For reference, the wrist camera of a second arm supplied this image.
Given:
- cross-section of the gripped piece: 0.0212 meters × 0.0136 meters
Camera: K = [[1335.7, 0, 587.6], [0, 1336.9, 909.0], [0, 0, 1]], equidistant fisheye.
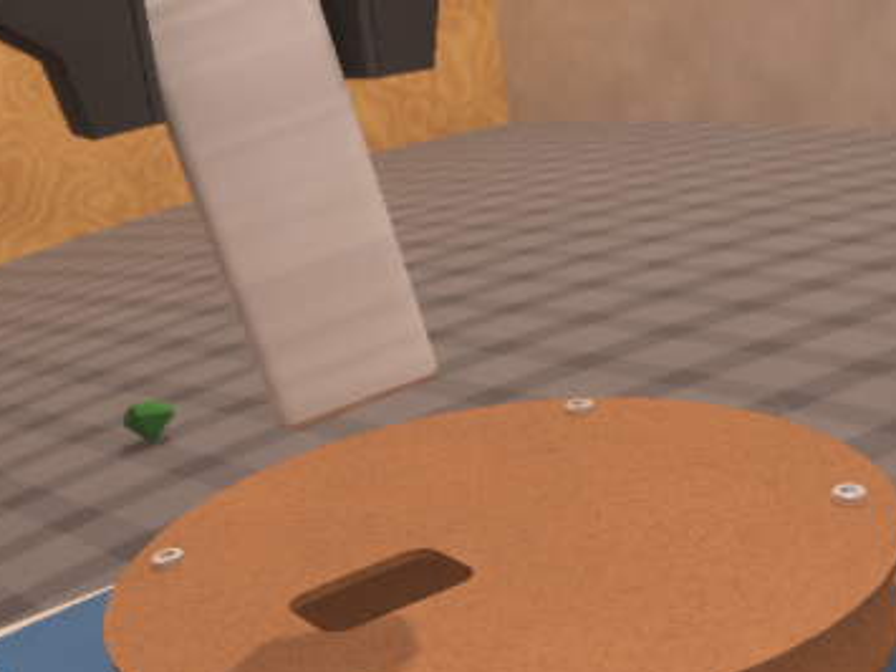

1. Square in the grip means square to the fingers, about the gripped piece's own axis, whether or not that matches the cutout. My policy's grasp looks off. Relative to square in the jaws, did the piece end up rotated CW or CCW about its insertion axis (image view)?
CW
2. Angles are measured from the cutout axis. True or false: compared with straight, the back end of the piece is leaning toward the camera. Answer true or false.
true
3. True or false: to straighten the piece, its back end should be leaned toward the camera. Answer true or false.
false
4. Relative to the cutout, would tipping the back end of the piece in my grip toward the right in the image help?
Yes
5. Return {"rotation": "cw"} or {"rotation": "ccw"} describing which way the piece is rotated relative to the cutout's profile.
{"rotation": "cw"}
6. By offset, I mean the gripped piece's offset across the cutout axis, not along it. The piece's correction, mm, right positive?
-2 mm
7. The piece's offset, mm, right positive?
2 mm
